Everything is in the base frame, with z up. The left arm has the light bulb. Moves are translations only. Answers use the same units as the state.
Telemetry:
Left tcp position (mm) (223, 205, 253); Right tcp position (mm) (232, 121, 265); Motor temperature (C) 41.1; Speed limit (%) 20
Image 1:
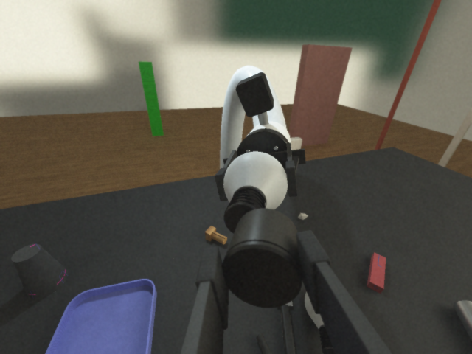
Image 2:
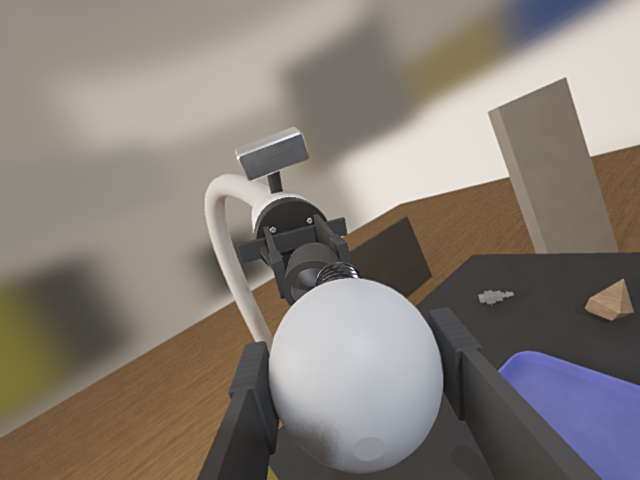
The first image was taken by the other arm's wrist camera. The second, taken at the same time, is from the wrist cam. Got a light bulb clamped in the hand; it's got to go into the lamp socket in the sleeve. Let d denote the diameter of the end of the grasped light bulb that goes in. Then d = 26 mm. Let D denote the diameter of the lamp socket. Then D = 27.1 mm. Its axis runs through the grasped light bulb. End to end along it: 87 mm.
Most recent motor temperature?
41.1 C
